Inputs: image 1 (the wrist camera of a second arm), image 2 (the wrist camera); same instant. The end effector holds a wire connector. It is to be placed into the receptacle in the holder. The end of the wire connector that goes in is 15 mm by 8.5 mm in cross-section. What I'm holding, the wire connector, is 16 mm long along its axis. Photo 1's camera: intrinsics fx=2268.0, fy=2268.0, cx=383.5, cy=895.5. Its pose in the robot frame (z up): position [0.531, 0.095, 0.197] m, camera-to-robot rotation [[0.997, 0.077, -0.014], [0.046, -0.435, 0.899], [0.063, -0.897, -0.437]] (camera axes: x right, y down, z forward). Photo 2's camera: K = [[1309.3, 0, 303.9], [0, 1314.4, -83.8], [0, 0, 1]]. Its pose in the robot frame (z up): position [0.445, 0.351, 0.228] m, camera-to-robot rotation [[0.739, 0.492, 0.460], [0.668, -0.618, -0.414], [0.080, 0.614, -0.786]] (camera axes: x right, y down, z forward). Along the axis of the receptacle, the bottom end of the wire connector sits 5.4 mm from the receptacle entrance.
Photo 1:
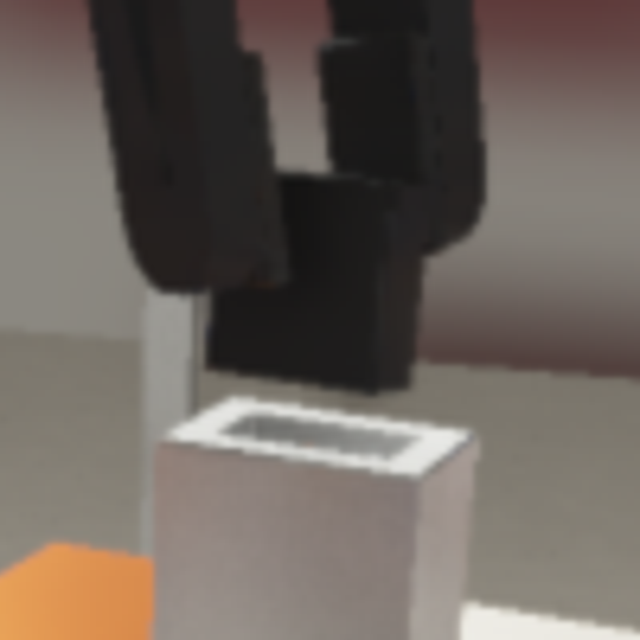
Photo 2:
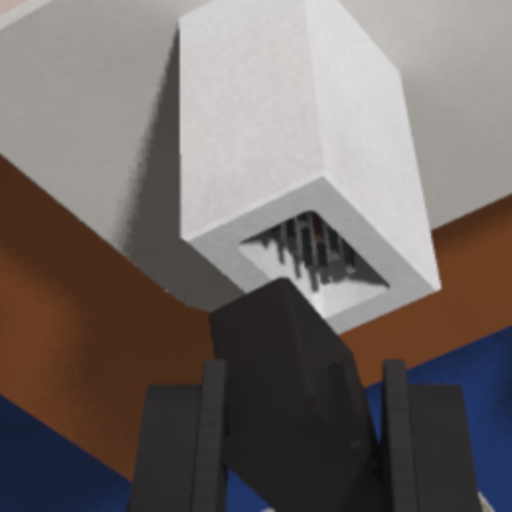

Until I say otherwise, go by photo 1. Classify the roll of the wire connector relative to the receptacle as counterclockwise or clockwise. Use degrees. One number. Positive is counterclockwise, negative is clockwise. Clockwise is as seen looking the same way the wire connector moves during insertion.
-5.4
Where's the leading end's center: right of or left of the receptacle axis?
Left
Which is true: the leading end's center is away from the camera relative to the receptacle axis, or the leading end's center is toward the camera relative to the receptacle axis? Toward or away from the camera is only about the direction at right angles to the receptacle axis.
Toward
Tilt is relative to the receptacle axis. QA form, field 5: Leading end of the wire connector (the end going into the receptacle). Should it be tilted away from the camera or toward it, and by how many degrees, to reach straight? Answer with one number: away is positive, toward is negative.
7.2°
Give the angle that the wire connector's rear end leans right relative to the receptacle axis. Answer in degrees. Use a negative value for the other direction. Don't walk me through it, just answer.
2.4
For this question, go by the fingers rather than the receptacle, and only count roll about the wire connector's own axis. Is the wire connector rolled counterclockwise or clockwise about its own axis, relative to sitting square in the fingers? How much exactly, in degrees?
Counterclockwise, 27.3 deg
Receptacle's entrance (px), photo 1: (319, 435)
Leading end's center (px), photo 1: (307, 380)
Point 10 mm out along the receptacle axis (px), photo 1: (326, 311)
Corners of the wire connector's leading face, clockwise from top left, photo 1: (198, 370), (246, 365), (415, 390), (372, 397)
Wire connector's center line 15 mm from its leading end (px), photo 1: (325, 183)
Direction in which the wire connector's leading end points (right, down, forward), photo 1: [-0.10, 0.94, 0.32]
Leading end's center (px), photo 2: (282, 334)
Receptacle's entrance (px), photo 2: (315, 267)
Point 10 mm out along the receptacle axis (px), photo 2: (325, 358)
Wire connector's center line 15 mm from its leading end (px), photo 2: (313, 476)
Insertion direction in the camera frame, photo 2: [-0.08, -0.61, 0.79]
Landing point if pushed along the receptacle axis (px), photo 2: (278, 286)
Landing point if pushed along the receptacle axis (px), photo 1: (304, 447)
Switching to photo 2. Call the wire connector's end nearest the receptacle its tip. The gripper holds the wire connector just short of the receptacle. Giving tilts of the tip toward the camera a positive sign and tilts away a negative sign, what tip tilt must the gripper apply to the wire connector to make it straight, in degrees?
+3.8°
